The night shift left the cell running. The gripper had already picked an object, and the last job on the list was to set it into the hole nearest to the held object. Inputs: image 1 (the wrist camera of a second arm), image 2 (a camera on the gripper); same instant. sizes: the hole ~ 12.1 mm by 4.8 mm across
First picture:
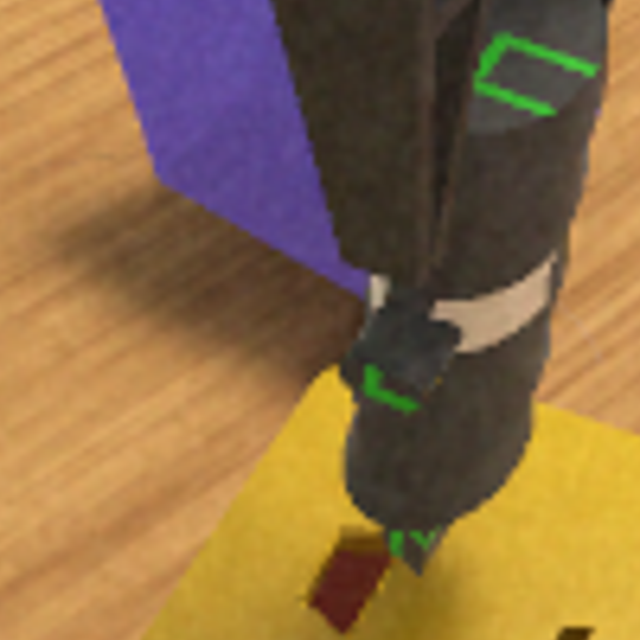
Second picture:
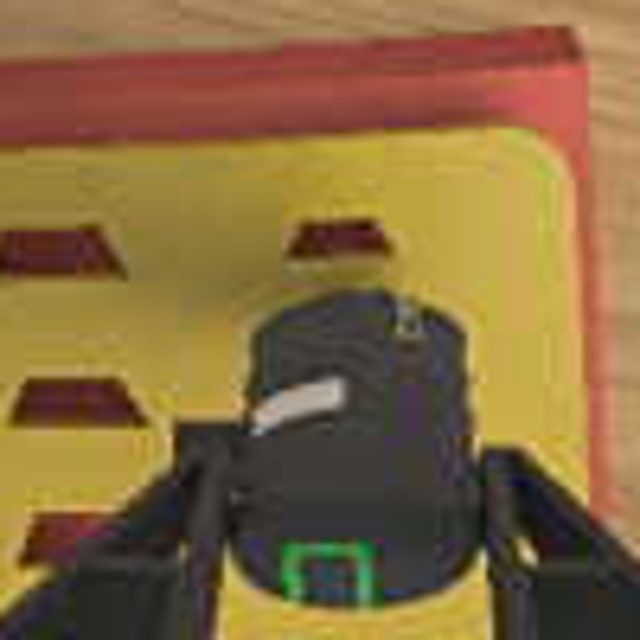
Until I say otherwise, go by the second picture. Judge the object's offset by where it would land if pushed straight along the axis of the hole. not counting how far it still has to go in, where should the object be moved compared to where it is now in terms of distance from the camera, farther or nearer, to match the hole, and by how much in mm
nearer, 5 mm
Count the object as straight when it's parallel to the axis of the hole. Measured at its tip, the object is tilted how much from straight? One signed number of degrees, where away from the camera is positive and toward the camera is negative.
-3°
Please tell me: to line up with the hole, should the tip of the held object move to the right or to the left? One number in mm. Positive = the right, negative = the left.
-2
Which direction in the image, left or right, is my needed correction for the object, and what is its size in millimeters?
Left, 2 mm
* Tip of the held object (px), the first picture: (422, 532)
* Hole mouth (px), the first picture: (349, 571)
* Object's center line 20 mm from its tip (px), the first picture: (455, 347)
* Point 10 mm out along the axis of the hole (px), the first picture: (357, 483)
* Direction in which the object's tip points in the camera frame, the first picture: [-0.13, 0.73, 0.67]
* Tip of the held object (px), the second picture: (358, 302)
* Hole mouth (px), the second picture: (337, 242)
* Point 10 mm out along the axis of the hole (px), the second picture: (335, 278)
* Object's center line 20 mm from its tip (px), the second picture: (357, 394)
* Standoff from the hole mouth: 5 mm
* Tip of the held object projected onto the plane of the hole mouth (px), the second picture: (358, 283)
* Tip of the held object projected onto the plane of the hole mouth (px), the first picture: (417, 577)
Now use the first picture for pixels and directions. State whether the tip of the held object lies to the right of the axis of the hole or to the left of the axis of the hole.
Right
